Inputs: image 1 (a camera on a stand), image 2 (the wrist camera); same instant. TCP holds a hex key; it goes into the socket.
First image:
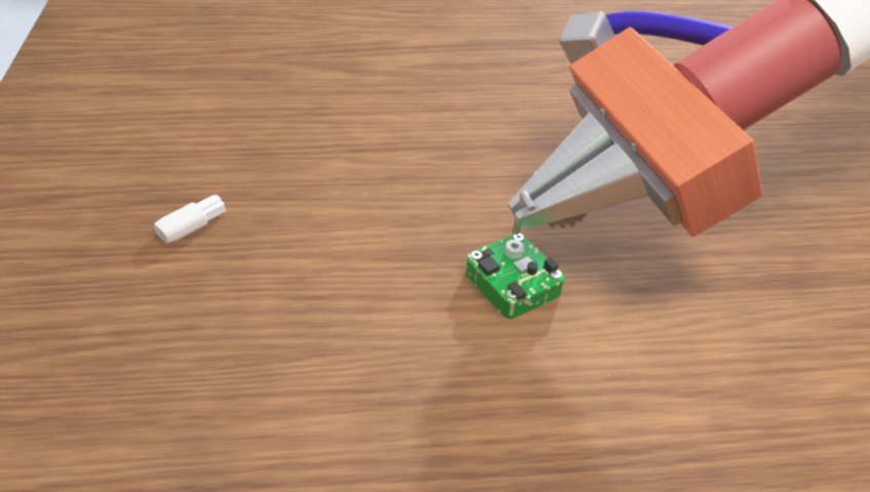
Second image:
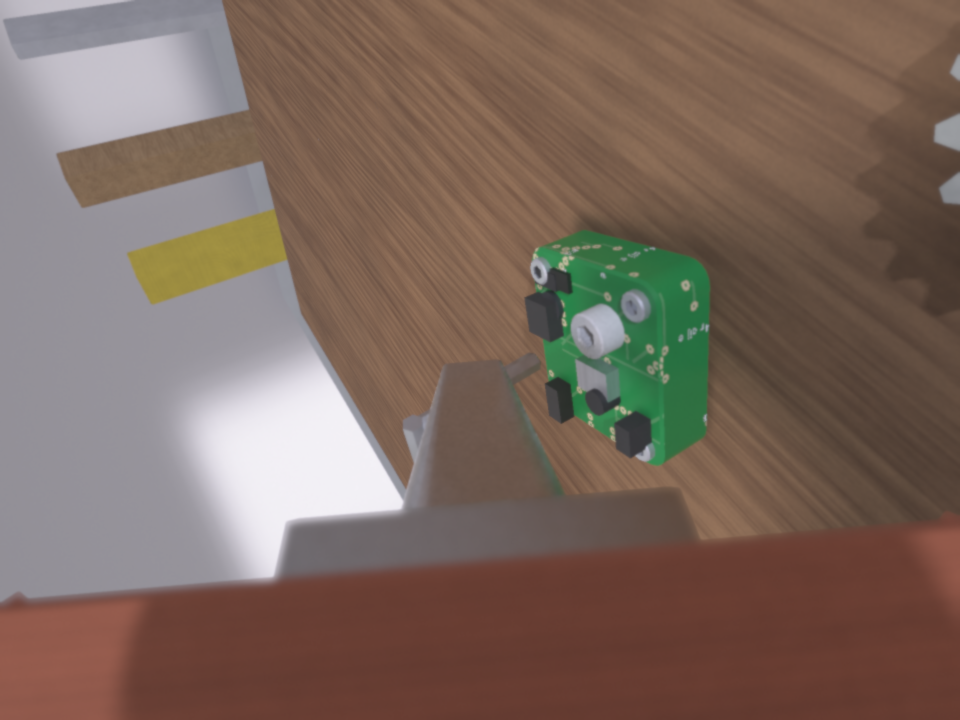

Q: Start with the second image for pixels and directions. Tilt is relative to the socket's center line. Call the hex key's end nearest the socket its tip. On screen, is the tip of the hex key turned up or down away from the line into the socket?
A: up
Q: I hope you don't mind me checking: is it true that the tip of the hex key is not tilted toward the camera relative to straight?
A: No
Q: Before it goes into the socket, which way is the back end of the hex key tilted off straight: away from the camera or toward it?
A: The back end is tilted 3° away from the camera.
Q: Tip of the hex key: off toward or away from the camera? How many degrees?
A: Toward, 3°
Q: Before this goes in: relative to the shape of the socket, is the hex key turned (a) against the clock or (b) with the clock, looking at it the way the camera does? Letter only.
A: b
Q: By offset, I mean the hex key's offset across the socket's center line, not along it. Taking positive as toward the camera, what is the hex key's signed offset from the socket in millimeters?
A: -2.5 mm
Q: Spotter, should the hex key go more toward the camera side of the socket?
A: Yes
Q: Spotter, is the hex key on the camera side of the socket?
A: No
